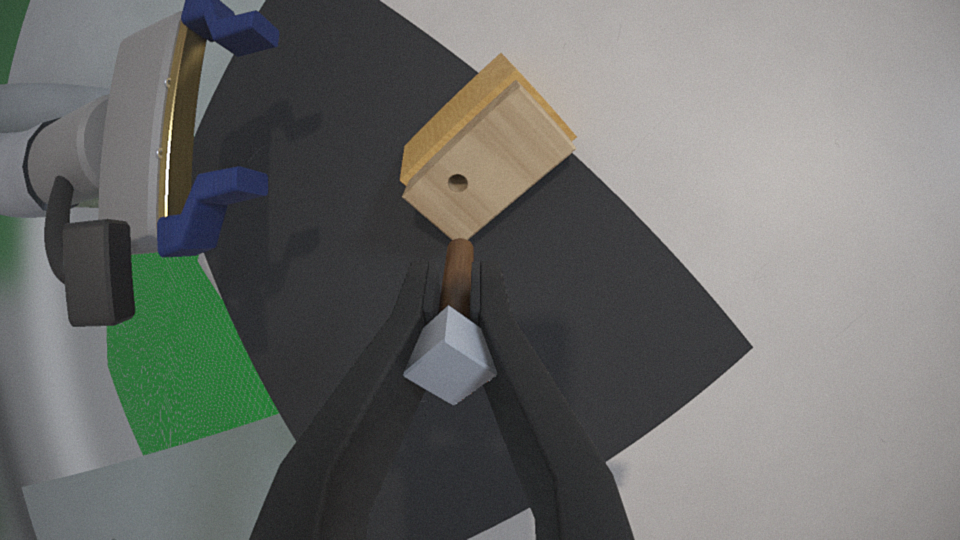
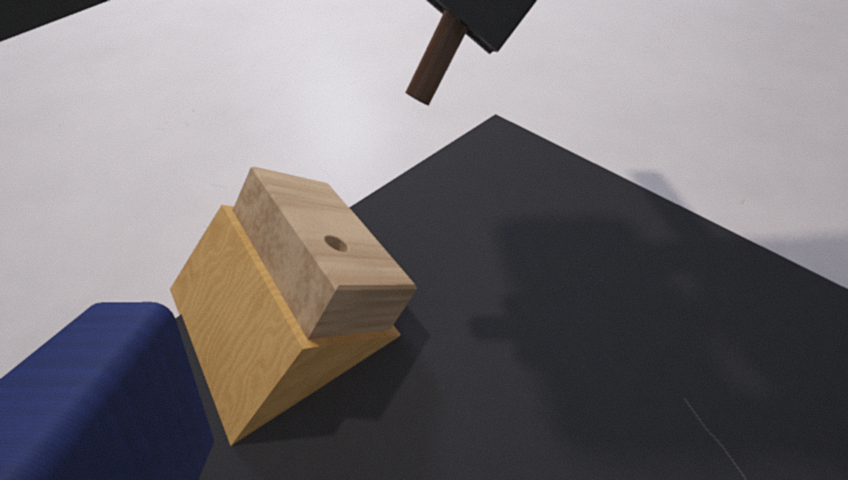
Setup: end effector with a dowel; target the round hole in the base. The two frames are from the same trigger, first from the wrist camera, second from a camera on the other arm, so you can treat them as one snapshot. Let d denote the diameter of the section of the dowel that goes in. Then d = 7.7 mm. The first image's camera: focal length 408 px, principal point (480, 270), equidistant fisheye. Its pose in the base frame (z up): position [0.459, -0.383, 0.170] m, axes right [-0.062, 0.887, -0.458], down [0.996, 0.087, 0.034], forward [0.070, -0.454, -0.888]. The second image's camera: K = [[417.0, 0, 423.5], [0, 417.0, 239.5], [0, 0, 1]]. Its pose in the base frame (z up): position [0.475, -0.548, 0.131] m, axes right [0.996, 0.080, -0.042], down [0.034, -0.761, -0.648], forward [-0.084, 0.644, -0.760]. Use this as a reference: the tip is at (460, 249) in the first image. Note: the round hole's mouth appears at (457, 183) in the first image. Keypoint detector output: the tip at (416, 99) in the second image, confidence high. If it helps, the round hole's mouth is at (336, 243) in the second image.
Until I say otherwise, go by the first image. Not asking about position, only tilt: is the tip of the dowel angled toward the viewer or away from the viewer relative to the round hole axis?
away
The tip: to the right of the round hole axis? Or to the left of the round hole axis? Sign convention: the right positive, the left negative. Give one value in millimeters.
3.2
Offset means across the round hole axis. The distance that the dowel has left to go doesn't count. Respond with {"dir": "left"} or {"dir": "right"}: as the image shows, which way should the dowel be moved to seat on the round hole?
{"dir": "left"}
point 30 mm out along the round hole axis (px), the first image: (453, 217)
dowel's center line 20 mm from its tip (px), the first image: (456, 288)
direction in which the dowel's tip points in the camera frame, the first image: [0.00, -0.53, 0.85]
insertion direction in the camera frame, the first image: [0.00, -0.56, 0.83]
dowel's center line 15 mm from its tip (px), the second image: (442, 47)
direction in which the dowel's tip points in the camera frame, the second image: [-0.47, 0.81, 0.35]
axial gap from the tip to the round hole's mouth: 50.2 mm
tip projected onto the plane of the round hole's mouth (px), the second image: (339, 239)
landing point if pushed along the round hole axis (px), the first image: (465, 184)
